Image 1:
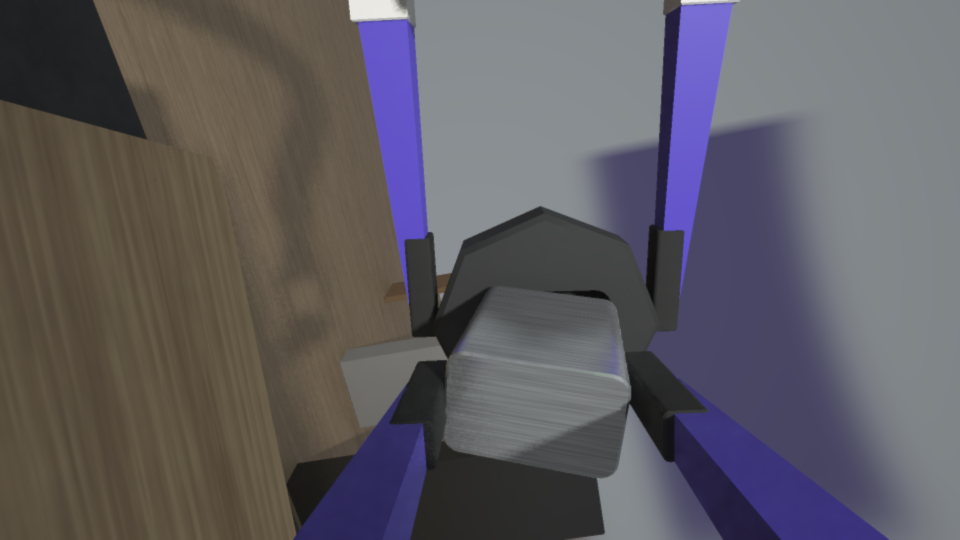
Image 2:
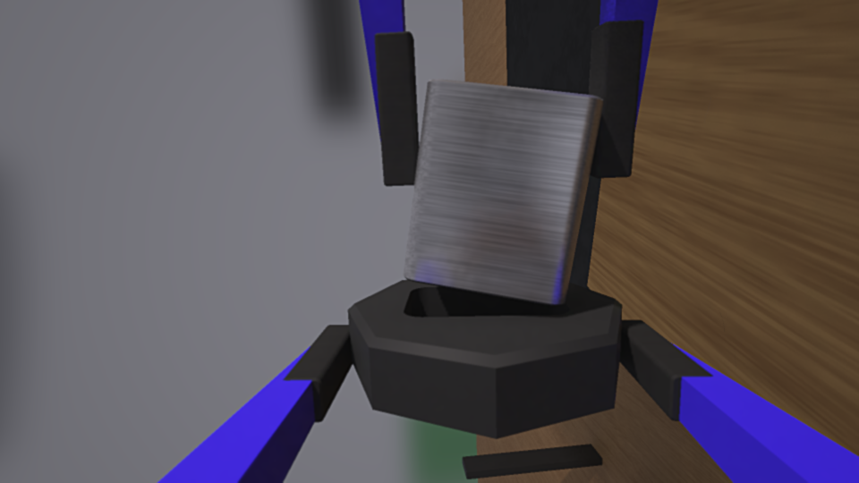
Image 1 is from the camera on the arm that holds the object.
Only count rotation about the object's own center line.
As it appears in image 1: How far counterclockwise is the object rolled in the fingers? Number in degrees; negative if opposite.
-7.5

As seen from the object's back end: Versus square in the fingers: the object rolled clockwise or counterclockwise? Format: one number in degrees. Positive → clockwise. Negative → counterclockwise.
7.5

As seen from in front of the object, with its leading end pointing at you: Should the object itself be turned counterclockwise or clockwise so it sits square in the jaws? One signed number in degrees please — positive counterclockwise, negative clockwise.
-7.5

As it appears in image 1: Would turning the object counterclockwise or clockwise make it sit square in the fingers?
Counterclockwise
